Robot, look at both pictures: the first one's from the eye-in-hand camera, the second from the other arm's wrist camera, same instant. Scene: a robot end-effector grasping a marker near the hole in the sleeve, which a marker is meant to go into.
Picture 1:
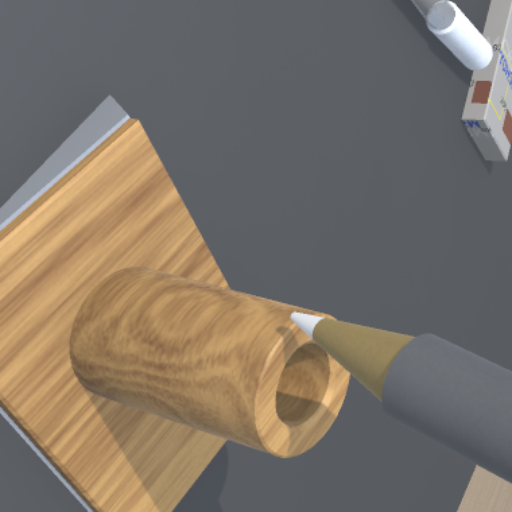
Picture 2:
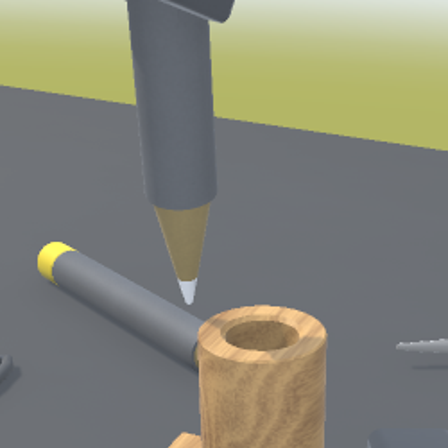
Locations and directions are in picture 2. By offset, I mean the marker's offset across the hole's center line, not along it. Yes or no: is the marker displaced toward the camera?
No
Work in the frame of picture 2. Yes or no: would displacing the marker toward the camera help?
Yes
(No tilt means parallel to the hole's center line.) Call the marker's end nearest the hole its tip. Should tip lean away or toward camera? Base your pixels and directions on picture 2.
toward
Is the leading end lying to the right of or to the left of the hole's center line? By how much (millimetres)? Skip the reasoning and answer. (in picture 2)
left, 14 mm
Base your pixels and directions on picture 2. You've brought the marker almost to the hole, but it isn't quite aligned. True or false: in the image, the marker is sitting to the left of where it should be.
True
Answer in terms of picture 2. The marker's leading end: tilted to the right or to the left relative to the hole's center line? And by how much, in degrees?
right, 1°
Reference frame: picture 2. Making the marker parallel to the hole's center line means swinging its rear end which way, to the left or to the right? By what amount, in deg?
right, 1°
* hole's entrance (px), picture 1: (307, 385)
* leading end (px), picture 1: (293, 316)
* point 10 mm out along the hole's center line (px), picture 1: (355, 400)
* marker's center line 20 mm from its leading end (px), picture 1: (387, 363)
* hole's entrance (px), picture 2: (262, 332)
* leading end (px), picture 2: (189, 302)
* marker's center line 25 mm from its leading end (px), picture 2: (181, 191)
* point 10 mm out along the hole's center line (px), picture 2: (262, 284)
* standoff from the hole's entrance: 3 mm
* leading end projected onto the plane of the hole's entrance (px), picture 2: (189, 314)
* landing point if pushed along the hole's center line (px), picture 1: (280, 312)
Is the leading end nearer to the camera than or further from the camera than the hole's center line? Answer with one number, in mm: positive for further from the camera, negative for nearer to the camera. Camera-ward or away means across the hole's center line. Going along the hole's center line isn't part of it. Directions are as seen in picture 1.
-13
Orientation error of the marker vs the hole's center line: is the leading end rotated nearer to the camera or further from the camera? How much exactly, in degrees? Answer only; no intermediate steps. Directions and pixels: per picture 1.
further, 3°
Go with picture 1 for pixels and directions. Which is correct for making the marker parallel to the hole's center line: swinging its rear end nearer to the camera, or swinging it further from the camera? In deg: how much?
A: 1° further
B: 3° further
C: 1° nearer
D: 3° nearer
B
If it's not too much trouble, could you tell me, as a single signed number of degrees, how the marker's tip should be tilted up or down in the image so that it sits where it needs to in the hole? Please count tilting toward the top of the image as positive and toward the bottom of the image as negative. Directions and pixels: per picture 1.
-10°
